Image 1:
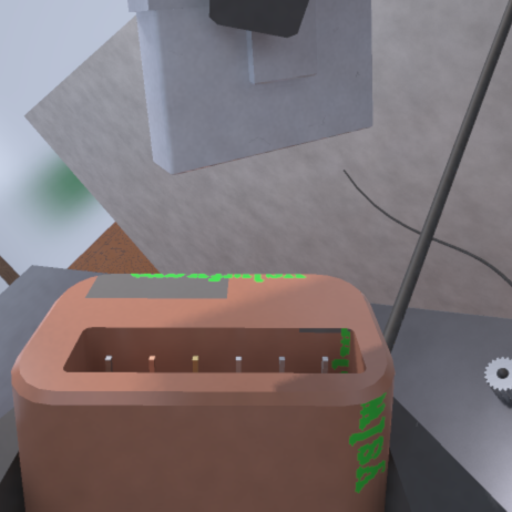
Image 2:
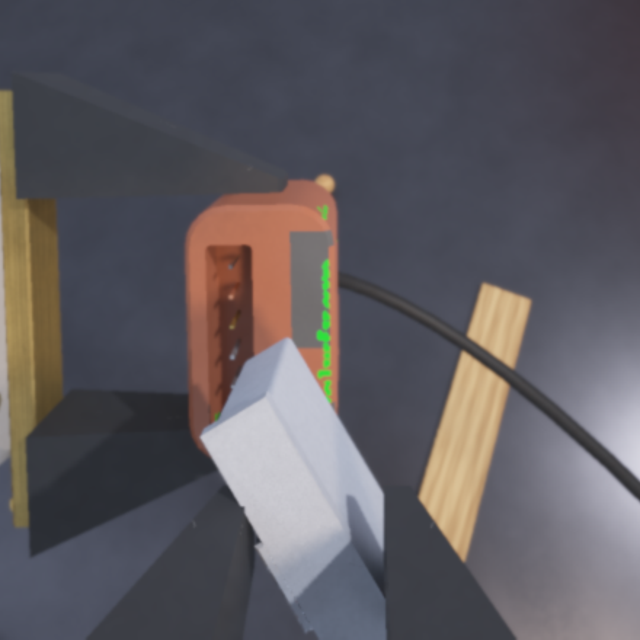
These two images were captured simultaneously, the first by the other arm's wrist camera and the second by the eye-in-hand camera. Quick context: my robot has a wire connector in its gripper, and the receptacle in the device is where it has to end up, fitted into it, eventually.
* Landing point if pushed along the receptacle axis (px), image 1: (269, 272)
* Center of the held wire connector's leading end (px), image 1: (271, 143)
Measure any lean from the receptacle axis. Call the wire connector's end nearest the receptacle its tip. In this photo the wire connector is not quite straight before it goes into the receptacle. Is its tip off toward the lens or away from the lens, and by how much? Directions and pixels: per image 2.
Away from the lens, 4°
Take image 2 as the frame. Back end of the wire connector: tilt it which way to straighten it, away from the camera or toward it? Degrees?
Away from the camera, 4°
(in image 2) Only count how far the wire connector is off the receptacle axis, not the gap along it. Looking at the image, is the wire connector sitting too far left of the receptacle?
No
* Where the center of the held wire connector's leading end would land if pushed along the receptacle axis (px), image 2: (333, 384)
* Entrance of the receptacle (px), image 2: (230, 345)
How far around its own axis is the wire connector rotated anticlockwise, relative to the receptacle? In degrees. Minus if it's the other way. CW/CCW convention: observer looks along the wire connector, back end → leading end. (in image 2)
30
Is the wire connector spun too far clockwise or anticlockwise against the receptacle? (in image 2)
anticlockwise
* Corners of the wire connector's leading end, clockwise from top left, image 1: (152, 162), (343, 119), (375, 127), (171, 176)
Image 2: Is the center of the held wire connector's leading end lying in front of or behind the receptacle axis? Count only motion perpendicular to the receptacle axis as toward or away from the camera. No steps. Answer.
Behind
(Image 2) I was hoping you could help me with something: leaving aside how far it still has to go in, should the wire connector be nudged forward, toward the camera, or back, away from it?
forward
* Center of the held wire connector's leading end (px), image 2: (329, 456)
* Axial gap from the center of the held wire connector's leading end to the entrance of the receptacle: 23.9 mm
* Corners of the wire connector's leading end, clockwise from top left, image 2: (243, 363), (289, 335), (417, 550), (371, 579)
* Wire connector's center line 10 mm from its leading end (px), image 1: (268, 84)
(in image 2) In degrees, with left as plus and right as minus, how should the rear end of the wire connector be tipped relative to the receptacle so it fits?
-2°
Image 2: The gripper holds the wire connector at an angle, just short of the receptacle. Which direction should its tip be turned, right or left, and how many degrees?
Left, 2 degrees
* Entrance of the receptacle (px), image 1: (216, 348)
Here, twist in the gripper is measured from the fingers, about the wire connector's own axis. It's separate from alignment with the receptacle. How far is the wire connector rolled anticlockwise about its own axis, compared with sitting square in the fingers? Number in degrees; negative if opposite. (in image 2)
31
